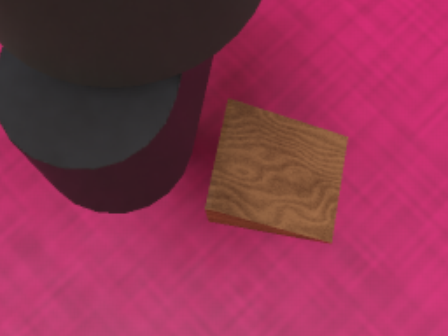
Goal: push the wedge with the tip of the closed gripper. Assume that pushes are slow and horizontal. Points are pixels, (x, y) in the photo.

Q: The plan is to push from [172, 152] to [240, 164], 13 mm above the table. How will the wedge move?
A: It slides along with almost no turn.
